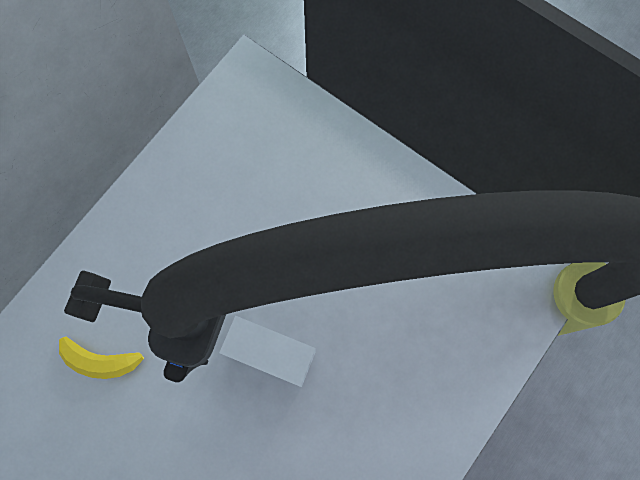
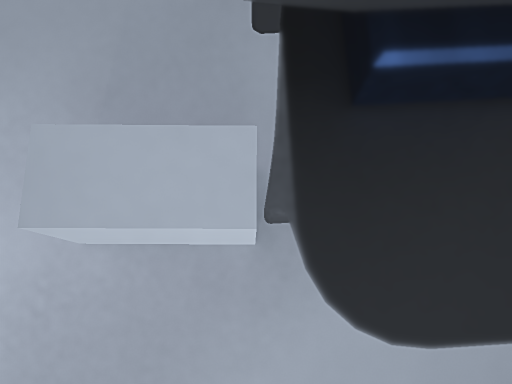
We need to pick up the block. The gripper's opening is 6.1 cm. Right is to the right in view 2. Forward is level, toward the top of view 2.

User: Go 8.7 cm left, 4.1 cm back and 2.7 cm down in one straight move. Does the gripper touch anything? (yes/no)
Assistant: no
